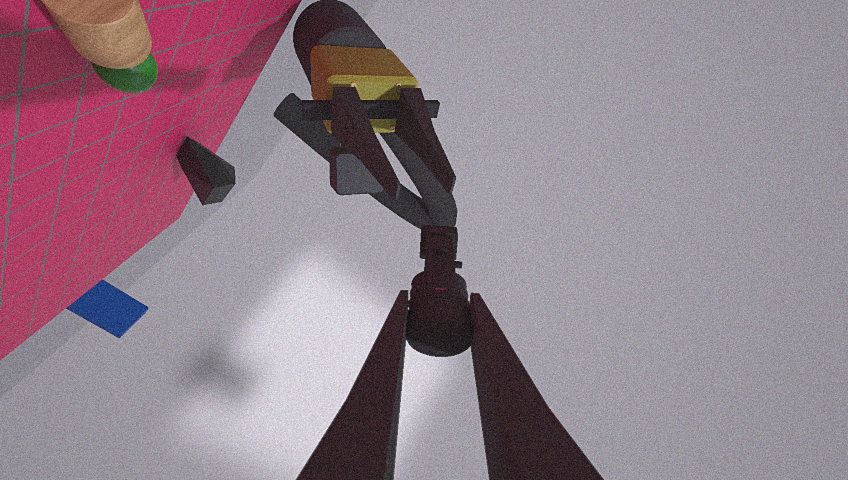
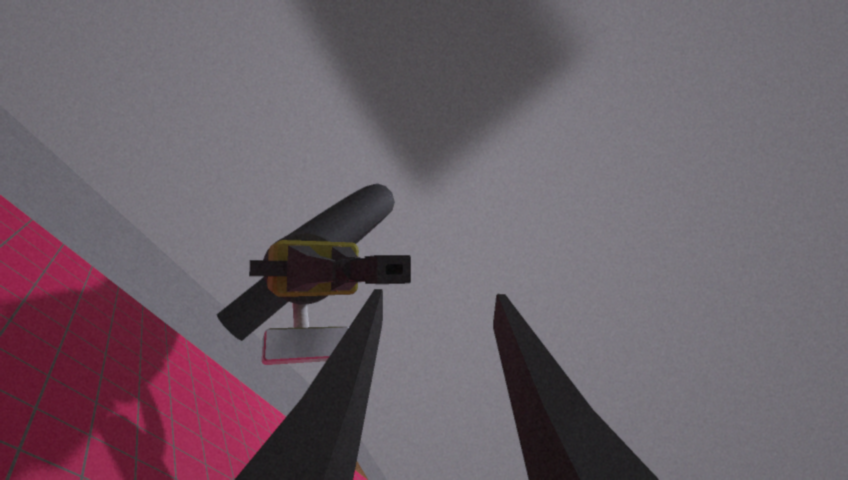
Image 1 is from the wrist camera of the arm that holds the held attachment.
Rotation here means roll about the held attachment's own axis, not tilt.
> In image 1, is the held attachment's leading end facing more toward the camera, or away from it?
Away
